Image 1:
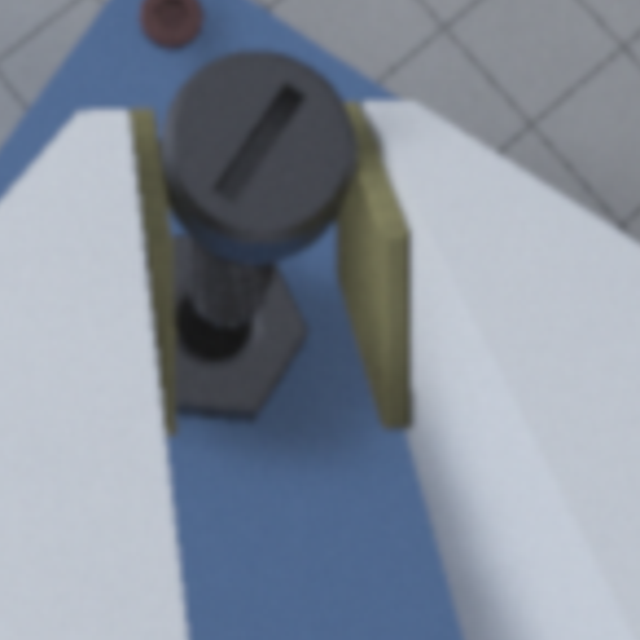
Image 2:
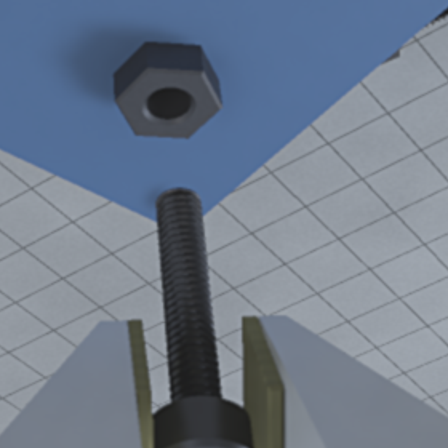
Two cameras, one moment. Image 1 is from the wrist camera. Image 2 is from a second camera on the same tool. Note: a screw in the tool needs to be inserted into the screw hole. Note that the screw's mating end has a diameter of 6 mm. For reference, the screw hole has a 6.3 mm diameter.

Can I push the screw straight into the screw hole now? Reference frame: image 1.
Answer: Not yet. Move the screw 1.1 mm up in the image. Then push it straight in.
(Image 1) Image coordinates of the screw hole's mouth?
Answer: (215, 320)
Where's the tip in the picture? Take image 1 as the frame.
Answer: (227, 284)
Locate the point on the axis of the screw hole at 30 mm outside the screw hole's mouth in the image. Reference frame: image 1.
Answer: (234, 230)
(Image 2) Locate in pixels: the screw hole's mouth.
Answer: (169, 106)
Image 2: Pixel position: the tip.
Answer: (178, 201)
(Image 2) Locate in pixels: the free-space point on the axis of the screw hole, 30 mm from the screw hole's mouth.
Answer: (184, 280)
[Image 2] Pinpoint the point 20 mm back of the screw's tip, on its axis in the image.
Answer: (190, 332)
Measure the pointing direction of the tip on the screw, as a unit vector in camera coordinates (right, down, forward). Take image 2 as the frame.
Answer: [-0.03, -0.68, 0.73]
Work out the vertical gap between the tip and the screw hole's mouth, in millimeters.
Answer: 18.4
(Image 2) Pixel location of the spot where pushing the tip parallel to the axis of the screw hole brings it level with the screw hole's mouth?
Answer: (168, 100)
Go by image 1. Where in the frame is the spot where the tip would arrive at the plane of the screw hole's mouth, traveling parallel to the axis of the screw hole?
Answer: (216, 334)
